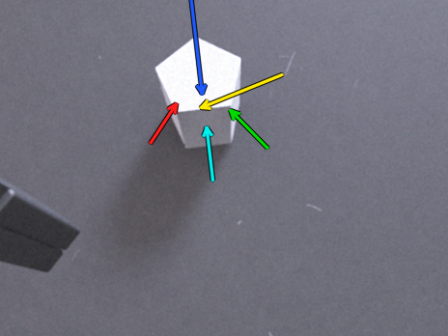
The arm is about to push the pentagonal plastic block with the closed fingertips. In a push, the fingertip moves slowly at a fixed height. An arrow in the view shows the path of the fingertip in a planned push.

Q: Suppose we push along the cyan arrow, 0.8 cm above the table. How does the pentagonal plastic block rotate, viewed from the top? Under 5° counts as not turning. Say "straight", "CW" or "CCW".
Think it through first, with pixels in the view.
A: The push goes from (212, 180) to (206, 127).
In the view, it goes mostly up.
The center of mass is at (202, 98). Projected to the push's height, it's at (204, 111).
The push's line passes through the center of mass.
Pushing up, through the center of mass, slides it with almost no turn.
Answer: straight
